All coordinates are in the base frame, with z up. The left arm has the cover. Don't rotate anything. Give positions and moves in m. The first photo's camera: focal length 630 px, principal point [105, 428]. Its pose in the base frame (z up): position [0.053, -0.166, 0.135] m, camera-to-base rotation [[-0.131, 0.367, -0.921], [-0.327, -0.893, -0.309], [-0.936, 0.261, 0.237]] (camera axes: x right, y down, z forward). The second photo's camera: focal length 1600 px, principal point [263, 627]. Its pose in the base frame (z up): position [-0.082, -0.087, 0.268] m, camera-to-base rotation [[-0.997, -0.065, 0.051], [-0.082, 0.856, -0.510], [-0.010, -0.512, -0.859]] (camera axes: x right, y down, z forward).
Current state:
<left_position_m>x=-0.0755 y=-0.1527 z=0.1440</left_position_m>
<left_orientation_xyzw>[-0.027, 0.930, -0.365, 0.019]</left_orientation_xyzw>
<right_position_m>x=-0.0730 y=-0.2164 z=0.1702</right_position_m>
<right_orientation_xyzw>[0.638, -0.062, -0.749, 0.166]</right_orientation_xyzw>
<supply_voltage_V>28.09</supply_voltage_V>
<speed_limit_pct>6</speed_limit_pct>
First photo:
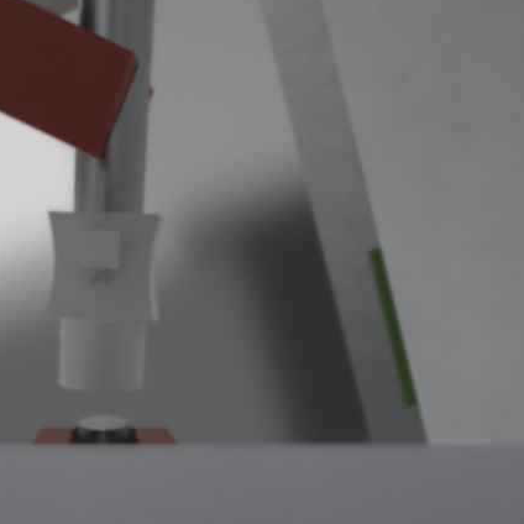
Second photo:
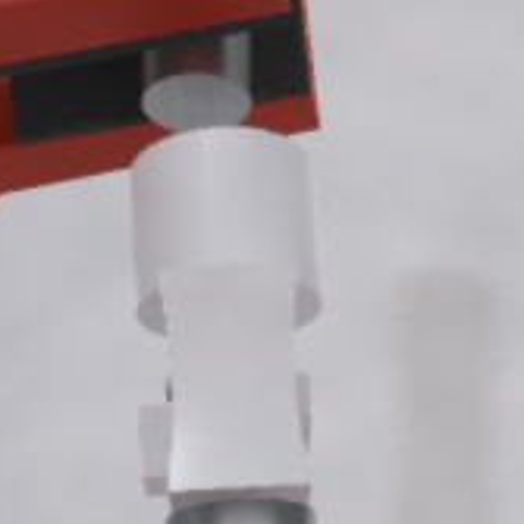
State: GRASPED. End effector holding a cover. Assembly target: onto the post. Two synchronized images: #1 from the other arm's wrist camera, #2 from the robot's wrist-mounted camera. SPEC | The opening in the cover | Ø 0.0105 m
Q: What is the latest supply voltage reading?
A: 28.09 V
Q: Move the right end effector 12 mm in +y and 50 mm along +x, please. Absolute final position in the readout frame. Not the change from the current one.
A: x=-0.0230 y=-0.2044 z=0.1702
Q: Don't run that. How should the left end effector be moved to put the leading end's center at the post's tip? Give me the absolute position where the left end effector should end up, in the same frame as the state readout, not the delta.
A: x=-0.0726 y=-0.1595 z=0.1454
